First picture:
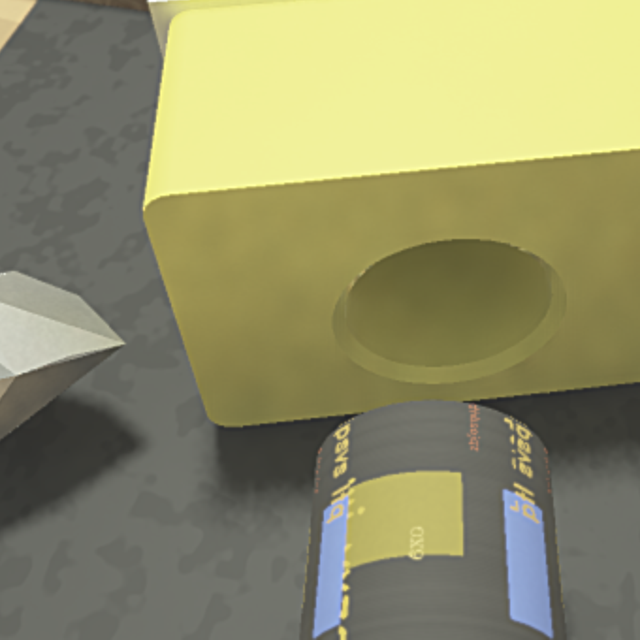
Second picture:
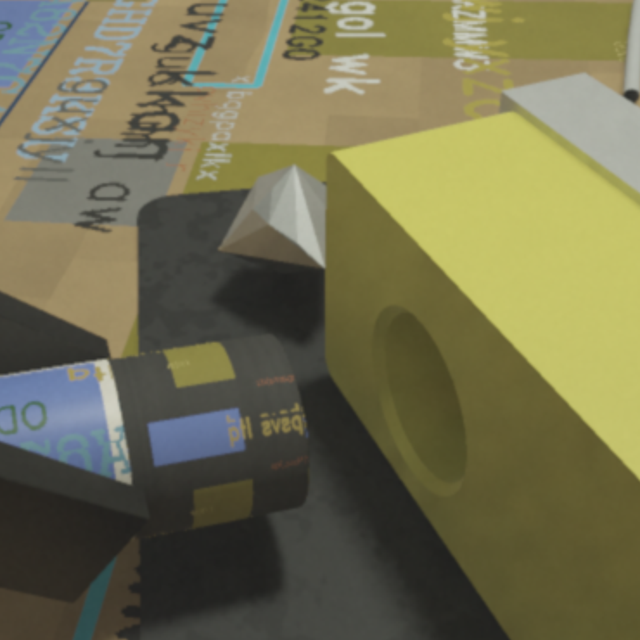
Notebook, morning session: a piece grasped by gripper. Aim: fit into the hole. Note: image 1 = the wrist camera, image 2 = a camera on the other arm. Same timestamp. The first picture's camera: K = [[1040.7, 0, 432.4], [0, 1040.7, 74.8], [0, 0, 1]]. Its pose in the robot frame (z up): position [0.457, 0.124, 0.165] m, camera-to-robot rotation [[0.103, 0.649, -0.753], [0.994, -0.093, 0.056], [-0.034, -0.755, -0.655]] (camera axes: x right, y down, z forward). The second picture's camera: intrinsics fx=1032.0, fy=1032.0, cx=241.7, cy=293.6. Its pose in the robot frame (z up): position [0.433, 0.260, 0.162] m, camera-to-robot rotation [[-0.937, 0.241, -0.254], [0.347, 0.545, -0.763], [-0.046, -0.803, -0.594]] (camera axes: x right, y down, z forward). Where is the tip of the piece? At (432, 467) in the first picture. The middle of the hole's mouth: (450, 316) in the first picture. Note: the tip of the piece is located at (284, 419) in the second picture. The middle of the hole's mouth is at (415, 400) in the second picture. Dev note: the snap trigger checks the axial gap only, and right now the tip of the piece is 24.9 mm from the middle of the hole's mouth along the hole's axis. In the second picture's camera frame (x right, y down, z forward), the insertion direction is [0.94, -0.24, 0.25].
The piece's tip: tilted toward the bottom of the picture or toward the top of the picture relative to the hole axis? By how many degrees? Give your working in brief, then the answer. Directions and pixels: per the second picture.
Tip at (284, 419)
30 mm back along its center line: (127, 447)
If it were straight, that would be at (131, 464)
The difference has a component of 17.9 px toward the top of the picture
At about 5.52 px/mm, that's 17.9 / 5.52 = 3.2 mm
Its rear end leans asin(3.2 / 30) = 6° that way, so its tip points toward the bottom of the picture
So: down, 6°
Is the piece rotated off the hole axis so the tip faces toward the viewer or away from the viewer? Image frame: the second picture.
toward
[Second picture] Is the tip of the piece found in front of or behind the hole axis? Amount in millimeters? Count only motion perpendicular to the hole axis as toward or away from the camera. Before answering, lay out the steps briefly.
The second picture: tip at (284, 419), hole at (415, 400)
The first picture: tip at (432, 467), hole at (450, 316)
Let g be the gap along the axis, d the offset away from the second picture's camera, and s the offset downward in the second picture
s ≈ -3.6 mm
In the second picture it looks 24.6 mm out along the axis: 0.93 g + 0.38 d = 24.6
In the first picture it looks -5.4 mm across the axis (right is positive): -0.74 d + 0.68 s = -5.4
Solving: g = 24.8 mm, d = 4.0 mm
So: behind, 4.0 mm
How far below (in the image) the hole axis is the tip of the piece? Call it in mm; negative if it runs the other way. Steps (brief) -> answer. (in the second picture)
Tip at (284, 419), hole at (415, 400)
Gap along the axis ≈ 24.9 mm
Pushed straight in, it lands at (402, 385)
Its miss has a component of 18.6 px toward the top of the picture
Scale that way ≈ 5.23 px/mm
Offset = 18.6 / 5.23 = 3.6 mm
So: -3.6
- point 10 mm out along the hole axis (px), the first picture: (457, 370)
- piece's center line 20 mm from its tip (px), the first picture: (432, 611)
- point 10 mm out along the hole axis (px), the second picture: (368, 414)
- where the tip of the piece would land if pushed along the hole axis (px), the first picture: (416, 321)
